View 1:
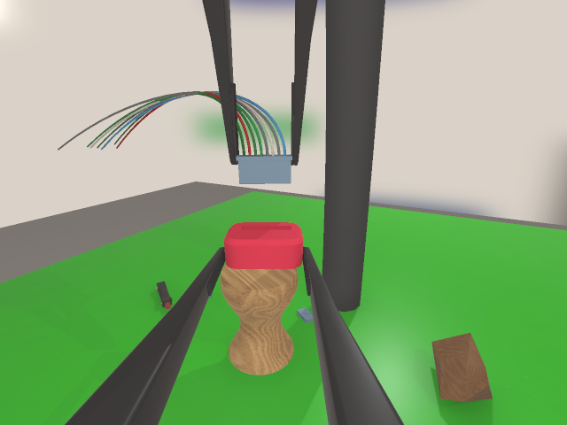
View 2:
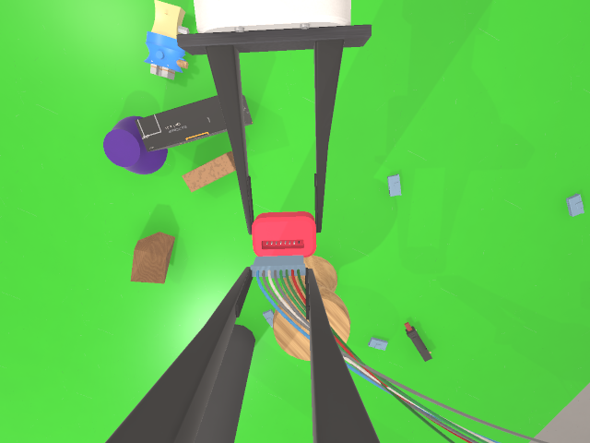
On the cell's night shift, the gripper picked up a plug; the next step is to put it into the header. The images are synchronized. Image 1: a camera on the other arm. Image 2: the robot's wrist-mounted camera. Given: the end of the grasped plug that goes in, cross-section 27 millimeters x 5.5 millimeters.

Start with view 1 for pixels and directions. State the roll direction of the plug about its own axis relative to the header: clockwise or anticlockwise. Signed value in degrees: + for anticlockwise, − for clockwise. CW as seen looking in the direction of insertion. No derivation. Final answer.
0
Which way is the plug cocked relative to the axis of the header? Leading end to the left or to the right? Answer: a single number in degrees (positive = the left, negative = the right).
-1
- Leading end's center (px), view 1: (265, 182)
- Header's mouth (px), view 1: (266, 227)
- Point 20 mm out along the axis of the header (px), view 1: (265, 193)
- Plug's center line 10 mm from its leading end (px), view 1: (264, 164)
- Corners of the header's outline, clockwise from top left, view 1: (242, 225), (290, 225), (291, 229), (241, 229)
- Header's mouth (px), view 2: (282, 244)
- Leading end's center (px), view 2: (279, 260)
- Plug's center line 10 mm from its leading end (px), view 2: (278, 267)
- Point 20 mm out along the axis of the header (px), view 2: (280, 256)
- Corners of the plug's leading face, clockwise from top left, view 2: (255, 256), (303, 254), (303, 263), (256, 265)
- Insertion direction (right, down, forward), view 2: [0.02, -0.27, 0.96]
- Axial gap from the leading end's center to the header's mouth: 26 mm
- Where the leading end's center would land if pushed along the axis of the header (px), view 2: (282, 244)
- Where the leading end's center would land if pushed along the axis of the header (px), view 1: (266, 227)
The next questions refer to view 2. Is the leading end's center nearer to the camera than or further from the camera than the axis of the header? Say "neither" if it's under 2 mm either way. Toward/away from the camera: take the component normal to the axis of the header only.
neither
